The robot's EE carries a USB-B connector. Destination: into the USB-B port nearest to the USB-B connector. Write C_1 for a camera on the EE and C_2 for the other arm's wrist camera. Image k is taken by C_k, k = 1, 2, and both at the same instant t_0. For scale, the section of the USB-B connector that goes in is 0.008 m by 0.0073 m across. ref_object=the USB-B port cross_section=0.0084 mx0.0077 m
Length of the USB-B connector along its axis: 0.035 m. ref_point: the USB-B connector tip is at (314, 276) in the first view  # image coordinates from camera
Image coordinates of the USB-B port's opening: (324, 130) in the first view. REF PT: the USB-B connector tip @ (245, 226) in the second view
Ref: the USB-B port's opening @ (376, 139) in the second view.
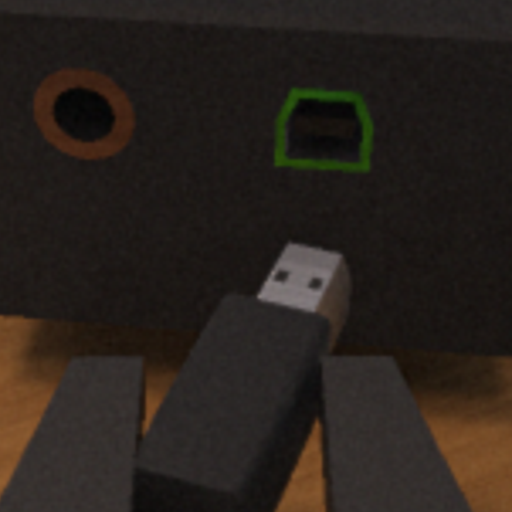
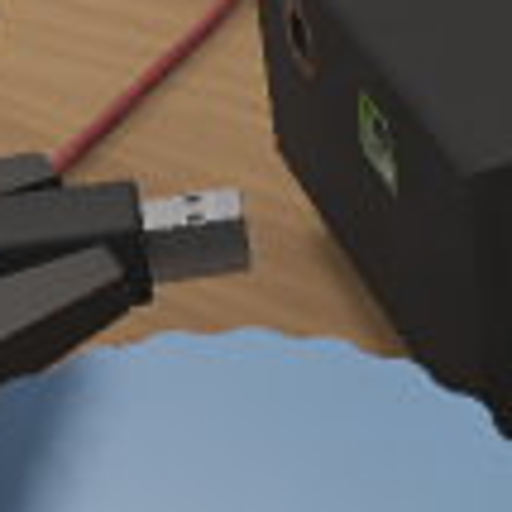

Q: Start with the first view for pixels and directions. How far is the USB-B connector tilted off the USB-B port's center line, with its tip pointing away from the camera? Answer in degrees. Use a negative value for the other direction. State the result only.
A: 0
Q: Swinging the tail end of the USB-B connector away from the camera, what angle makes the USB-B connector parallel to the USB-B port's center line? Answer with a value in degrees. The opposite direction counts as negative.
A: 0
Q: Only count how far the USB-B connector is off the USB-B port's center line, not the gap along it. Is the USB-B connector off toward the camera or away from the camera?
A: away from the camera
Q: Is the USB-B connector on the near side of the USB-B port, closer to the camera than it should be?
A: No
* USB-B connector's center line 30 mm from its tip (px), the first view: (209, 478)
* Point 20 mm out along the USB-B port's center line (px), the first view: (309, 241)
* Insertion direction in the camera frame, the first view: [0.13, -0.69, 0.71]
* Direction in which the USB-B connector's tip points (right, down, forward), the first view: [0.35, -0.64, 0.68]
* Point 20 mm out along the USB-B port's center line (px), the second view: (217, 187)
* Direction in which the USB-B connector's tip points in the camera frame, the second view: [0.97, -0.13, 0.21]
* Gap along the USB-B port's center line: 17.5 mm
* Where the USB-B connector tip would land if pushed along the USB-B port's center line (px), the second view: (382, 184)
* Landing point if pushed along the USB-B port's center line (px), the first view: (325, 179)
